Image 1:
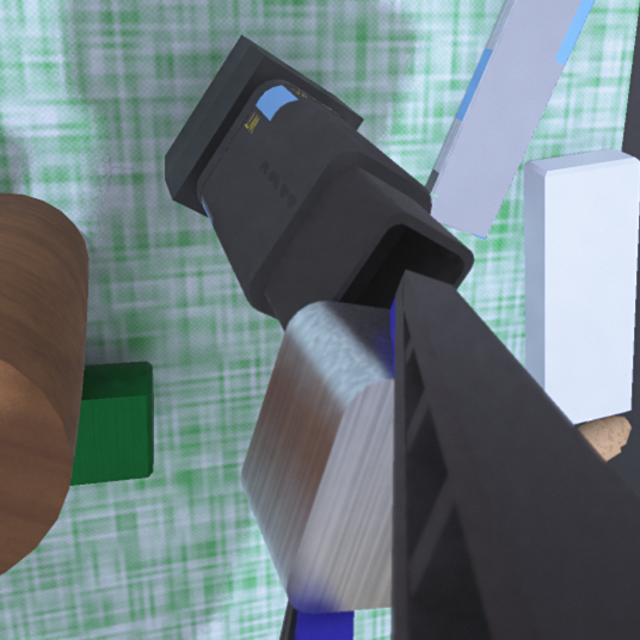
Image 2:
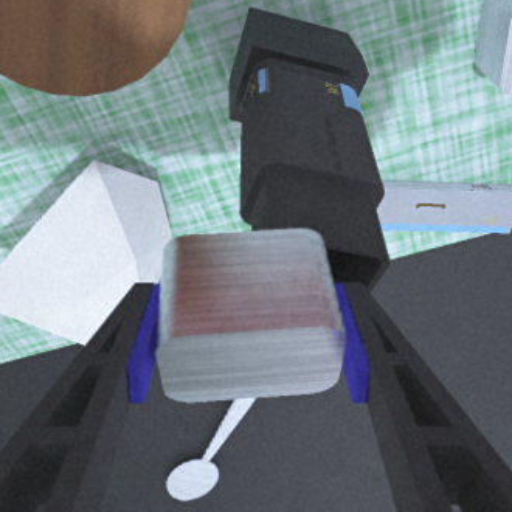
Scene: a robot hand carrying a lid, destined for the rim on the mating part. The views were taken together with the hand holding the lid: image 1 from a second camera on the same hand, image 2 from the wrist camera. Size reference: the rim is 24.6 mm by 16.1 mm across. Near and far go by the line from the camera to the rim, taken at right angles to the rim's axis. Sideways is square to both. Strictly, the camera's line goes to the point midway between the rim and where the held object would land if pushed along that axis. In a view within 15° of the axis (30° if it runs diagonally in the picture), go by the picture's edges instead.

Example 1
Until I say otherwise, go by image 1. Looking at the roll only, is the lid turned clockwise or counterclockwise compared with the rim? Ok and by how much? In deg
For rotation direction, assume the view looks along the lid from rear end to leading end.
16° counterclockwise
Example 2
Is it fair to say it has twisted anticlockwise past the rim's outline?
Yes
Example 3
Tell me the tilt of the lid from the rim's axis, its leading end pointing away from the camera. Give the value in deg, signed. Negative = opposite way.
2
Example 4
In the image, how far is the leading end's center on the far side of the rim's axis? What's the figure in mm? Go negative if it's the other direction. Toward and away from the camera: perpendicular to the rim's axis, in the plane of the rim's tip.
8
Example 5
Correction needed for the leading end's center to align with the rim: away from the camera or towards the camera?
towards
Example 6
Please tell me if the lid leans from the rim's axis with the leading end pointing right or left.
left
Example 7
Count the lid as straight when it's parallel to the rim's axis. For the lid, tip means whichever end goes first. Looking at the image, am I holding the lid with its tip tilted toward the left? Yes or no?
Yes
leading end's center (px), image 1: (335, 405)
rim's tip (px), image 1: (388, 306)
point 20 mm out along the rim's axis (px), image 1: (457, 394)
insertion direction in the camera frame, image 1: [-0.37, -0.36, 0.86]
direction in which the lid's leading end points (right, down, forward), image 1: [-0.41, -0.30, 0.86]
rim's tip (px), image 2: (319, 272)
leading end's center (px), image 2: (244, 267)
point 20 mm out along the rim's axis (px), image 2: (332, 369)
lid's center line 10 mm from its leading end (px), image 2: (247, 313)
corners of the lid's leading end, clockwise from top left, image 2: (160, 234), (325, 225), (316, 295), (171, 304)
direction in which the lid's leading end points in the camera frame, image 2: [-0.07, -0.62, 0.78]
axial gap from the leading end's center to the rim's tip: 1 mm
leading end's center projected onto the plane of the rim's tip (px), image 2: (244, 261)
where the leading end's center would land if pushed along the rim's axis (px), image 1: (331, 399)
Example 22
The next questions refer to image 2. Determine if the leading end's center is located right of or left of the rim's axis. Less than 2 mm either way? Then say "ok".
left
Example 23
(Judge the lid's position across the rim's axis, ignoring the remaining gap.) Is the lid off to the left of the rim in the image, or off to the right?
It's off to the left.
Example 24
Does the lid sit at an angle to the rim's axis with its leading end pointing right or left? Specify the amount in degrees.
4° left
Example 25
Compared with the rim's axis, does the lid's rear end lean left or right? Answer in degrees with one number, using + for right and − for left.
4
